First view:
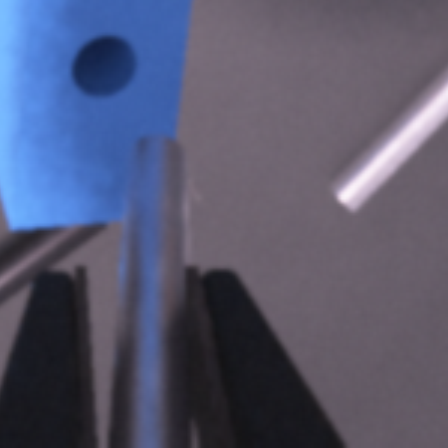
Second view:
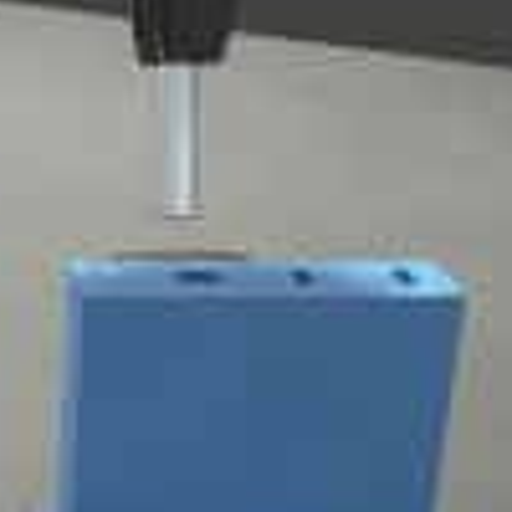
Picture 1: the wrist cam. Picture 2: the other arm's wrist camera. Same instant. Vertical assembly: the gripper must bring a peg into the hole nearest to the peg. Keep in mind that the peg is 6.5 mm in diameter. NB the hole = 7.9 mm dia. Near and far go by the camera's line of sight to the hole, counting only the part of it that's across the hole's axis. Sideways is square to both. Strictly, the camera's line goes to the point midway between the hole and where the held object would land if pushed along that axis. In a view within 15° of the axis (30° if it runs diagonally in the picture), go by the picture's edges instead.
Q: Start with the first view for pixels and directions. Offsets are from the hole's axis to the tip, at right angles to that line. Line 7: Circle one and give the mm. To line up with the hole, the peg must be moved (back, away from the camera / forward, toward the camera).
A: Forward, toward the camera, 6 mm
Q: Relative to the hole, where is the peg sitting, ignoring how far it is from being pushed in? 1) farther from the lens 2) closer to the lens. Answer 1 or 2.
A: 1
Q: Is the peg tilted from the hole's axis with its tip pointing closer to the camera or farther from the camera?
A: farther
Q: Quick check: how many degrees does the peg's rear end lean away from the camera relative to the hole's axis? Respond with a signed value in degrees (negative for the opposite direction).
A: -10
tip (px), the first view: (157, 161)
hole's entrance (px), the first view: (104, 66)
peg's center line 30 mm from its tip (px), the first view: (151, 382)
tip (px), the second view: (176, 216)
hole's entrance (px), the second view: (199, 277)
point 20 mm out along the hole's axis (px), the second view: (208, 156)
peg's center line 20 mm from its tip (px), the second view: (176, 88)
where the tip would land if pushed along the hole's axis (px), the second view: (172, 283)
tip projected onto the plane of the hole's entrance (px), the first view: (126, 104)
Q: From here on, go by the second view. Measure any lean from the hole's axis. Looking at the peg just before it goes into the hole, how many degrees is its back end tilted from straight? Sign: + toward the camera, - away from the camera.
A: -19°
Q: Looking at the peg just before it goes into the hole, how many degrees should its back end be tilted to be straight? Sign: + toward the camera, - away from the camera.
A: +19°
